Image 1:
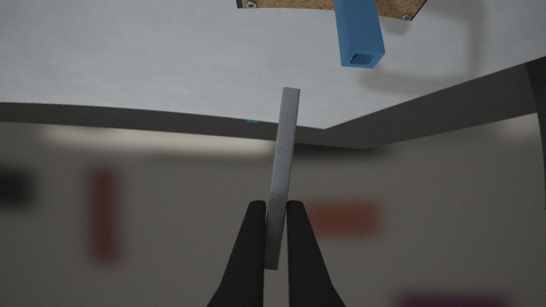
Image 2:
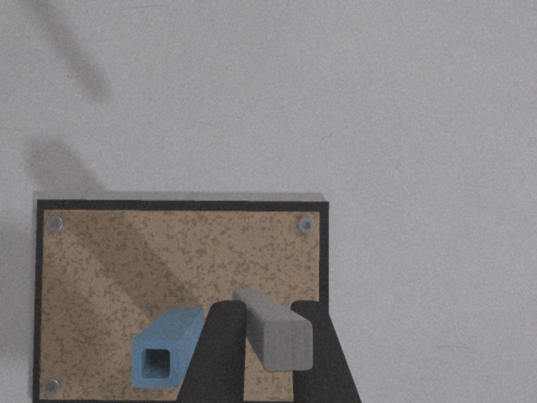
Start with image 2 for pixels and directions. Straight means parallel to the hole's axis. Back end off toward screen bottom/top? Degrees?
Toward screen top, 3°

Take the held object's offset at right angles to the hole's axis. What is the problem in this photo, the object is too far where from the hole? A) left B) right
B

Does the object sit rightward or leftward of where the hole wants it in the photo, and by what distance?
Rightward, 26.2 mm

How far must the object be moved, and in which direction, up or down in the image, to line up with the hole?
18.4 mm down

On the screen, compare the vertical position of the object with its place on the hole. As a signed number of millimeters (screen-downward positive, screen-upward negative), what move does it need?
+18.4 mm

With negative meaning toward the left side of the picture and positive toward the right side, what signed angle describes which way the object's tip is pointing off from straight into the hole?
-7°

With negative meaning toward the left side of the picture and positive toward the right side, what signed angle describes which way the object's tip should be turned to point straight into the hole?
+7°
